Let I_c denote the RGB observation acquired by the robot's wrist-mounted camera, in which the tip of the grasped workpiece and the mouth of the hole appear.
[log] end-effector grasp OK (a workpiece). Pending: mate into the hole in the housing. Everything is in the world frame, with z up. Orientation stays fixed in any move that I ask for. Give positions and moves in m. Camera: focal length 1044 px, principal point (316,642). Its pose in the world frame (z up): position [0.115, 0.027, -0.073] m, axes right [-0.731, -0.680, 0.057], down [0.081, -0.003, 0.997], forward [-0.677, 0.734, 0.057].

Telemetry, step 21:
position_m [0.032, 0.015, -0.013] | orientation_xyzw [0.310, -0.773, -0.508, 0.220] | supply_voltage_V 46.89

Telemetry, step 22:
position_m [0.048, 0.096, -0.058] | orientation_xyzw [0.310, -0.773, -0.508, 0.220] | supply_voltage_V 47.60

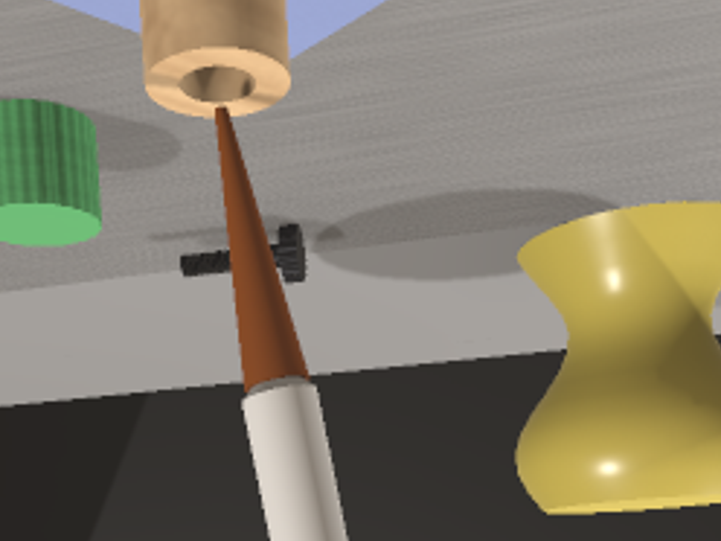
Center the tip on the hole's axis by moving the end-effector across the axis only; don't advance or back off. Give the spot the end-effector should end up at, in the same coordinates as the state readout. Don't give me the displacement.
[0.049, 0.095, -0.058]
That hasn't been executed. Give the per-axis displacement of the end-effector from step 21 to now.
[0.016, 0.081, -0.045]
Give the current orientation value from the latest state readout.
[0.310, -0.773, -0.508, 0.220]
